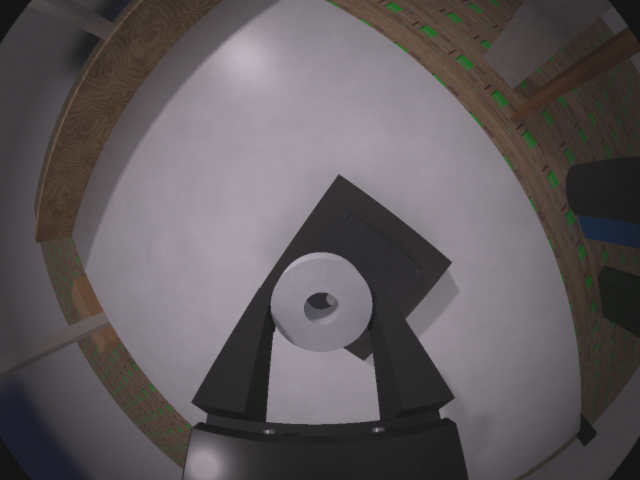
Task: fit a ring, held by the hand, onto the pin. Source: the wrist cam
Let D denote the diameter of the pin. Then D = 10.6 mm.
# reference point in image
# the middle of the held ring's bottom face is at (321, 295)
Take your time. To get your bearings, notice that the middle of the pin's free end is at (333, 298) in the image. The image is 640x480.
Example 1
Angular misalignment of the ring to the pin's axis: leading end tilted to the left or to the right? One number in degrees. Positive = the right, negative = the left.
-9
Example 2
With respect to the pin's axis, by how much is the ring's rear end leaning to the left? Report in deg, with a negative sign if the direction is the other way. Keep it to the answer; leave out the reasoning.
-9
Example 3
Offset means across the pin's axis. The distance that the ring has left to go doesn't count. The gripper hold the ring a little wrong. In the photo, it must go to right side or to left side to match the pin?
Right side
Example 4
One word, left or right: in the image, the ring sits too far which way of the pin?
left
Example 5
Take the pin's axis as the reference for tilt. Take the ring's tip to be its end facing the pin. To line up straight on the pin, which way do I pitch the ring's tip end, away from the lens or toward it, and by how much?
Toward the lens, 5°
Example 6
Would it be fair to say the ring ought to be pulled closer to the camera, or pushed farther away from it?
pushed
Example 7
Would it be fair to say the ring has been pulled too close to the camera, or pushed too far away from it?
pulled
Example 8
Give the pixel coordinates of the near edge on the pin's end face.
(336, 292)
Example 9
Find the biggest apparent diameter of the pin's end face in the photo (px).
14 px
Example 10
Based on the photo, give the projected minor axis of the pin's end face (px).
13 px
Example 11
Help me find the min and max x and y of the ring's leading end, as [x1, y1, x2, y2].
[277, 252, 364, 333]
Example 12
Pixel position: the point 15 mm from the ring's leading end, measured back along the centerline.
(321, 305)
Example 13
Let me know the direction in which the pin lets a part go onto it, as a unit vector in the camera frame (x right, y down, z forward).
[0.17, -0.12, 0.98]
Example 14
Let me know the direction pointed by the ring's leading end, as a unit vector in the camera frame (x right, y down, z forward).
[-0.01, -0.09, 1.00]
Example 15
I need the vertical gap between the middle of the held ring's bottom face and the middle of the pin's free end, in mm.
42 mm
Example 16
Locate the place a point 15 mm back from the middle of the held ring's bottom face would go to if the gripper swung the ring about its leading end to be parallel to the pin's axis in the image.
(315, 306)
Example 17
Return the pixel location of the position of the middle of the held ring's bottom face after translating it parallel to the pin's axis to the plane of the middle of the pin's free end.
(331, 275)
